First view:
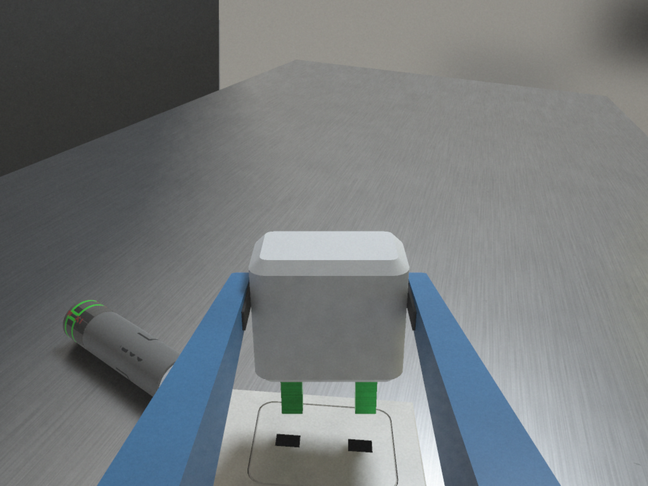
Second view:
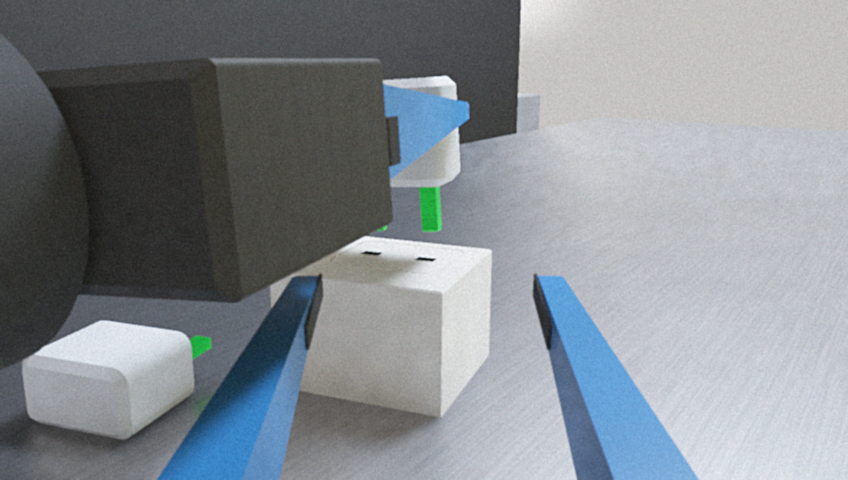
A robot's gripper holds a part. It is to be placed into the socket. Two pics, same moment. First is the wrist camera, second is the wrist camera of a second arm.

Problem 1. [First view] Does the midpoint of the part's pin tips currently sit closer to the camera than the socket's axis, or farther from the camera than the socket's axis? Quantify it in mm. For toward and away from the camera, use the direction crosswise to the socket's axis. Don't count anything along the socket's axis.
4.2 mm farther
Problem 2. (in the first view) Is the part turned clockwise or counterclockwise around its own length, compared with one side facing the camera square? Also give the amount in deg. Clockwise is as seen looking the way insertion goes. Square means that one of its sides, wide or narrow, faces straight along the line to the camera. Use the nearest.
0 degrees
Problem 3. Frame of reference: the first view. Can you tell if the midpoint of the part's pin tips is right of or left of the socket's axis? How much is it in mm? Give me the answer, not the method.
0.5 mm right
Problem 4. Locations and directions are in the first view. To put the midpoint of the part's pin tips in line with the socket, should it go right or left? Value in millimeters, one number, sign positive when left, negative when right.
0.5
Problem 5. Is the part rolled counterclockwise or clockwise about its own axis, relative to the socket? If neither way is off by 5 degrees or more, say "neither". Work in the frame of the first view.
neither
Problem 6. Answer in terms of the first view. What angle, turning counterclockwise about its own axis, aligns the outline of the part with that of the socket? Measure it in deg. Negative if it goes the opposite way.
-1
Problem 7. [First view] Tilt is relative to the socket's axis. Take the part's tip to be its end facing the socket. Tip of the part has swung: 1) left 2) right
2
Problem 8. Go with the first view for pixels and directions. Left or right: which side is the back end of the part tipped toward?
Left
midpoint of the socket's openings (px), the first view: (324, 443)
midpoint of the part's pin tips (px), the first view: (328, 410)
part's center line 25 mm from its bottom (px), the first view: (328, 341)
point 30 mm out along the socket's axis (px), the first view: (331, 362)
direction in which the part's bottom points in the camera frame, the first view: [0.00, 0.91, 0.41]
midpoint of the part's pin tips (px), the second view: (404, 230)
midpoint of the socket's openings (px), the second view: (398, 256)
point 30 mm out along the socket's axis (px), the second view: (398, 176)
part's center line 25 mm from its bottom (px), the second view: (399, 163)
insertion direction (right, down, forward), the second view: [-0.01, 0.97, 0.25]
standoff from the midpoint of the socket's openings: 9.0 mm
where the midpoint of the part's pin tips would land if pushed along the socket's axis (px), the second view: (404, 253)
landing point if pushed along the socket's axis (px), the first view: (326, 433)
